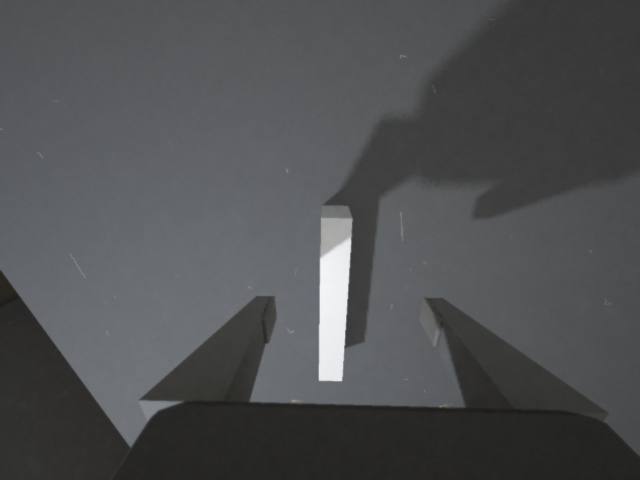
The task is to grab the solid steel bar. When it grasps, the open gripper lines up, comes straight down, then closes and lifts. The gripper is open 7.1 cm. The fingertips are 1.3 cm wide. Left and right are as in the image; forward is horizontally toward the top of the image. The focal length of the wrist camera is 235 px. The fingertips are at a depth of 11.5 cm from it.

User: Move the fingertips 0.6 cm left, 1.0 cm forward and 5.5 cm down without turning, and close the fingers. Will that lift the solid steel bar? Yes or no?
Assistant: Yes

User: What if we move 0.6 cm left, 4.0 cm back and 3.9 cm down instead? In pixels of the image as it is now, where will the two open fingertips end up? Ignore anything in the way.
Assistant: (282, 317) and (382, 319)

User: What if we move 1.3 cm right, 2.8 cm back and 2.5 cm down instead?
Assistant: (307, 318) and (420, 319)

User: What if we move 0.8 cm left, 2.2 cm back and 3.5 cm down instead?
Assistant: (277, 299) and (383, 300)

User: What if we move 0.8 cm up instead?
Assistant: (272, 317) and (427, 320)
